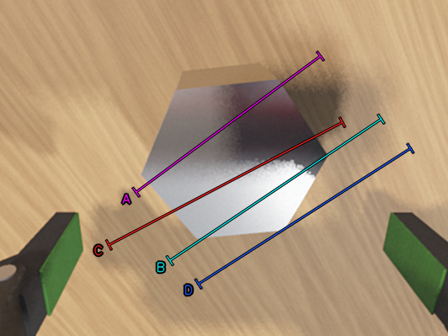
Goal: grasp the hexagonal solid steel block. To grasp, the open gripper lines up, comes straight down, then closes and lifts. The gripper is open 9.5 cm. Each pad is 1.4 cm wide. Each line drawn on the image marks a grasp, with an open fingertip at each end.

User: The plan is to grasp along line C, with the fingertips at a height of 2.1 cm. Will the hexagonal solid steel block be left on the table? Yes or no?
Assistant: No
